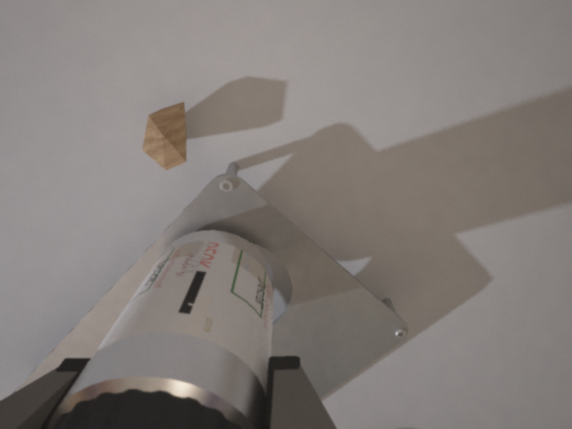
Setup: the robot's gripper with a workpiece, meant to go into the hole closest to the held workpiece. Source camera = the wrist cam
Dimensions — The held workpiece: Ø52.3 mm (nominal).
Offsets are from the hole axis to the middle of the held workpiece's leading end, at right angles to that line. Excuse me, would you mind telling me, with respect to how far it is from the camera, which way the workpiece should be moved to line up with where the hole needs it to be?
Farther from the camera
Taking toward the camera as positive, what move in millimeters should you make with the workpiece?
-6.6 mm
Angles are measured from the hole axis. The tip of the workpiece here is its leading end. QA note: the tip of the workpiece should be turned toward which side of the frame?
Left
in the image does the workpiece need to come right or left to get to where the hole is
right
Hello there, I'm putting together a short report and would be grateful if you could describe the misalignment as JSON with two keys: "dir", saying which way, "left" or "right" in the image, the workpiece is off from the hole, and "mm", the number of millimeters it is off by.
{"dir": "left", "mm": 8.7}
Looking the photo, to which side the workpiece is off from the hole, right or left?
Left
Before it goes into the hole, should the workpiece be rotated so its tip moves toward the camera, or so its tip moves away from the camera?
It should be rotated so its tip moves toward the camera.
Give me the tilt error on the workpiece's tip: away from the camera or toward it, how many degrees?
Away from the camera, 2°
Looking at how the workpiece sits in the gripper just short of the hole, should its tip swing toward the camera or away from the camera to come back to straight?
Its tip should swing 2° toward the camera.
